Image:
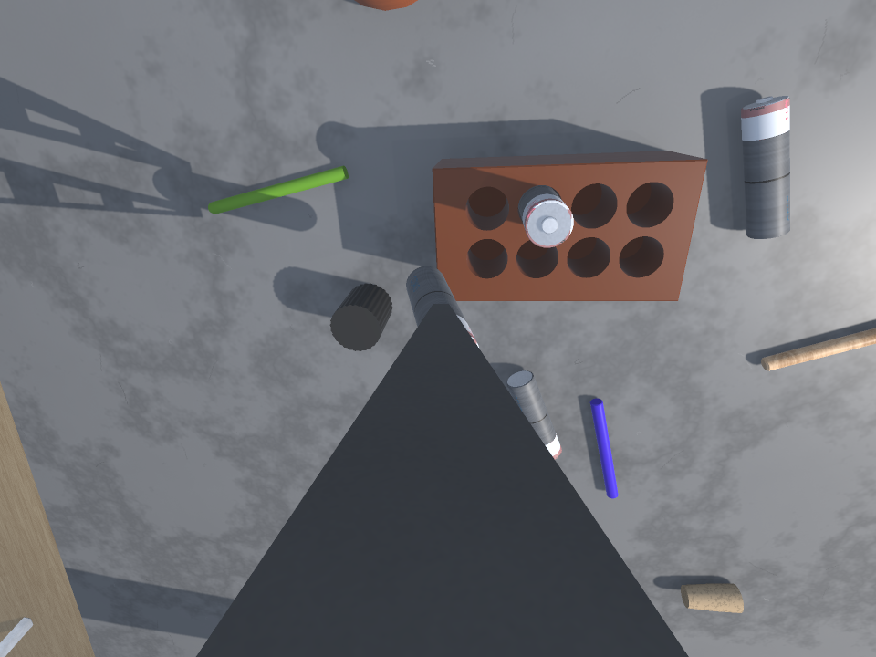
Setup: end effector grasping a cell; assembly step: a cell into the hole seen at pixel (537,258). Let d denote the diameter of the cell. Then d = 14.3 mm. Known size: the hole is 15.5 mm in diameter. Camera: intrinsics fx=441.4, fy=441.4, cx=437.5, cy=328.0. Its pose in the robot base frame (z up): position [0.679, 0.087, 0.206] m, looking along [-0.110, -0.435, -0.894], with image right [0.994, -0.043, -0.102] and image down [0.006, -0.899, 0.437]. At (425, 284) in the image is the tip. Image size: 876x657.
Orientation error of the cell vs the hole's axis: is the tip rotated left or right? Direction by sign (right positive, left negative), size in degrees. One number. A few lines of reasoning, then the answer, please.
Tip at (425, 284)
10 mm back along its center line: (429, 295)
If it were straight, that would be at (421, 294)
The difference has a component of 7.9 px right
At about 2.88 px/mm, that's 7.9 / 2.88 = 2.7 mm
Its tail end leans asin(2.7 / 10) = 16° that way, so its tip points left
=> -16
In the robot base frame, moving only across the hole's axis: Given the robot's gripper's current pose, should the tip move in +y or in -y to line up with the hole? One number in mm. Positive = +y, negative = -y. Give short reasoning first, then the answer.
Move right ≈ 40.5 mm, along [1.00, -0.04, 0.00]
Move away from the camera ≈ -7.2 mm, along [-0.04, -1.00, 0.00]
y: 40.5 × -0.04 + -7.2 × -1.0 = 5.6 mm
=> 5.6
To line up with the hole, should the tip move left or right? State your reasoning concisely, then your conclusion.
Tip at (425, 284), hole at (537, 258)
Gap along the axis ≈ 11.4 mm
Pushed straight in, it lands at (429, 273)
Its miss has a component of 107.2 px left
Scale that way ≈ 2.65 px/mm
Offset = 107.2 / 2.65 = 40.5 mm
=> right
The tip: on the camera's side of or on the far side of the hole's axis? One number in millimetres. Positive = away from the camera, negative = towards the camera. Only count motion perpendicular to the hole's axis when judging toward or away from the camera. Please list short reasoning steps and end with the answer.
Tip at (425, 284), hole at (537, 258)
Gap along the axis ≈ 11.4 mm
Pushed straight in, it lands at (429, 273)
Its miss has a component of 18.3 px away from the camera
Scale that way ≈ 2.53 px/mm
Offset = 18.3 / 2.53 = 7.2 mm
=> 7.2
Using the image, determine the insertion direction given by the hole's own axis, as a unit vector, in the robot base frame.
[0.00, 0.00, -1.00]
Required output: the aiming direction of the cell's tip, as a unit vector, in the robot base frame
[-0.27, 0.06, -0.96]
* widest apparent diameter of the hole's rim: 43 px
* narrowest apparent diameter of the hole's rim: 39 px
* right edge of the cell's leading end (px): (444, 282)
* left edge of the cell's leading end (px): (406, 285)
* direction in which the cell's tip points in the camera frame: [-0.18, -0.47, 0.86]
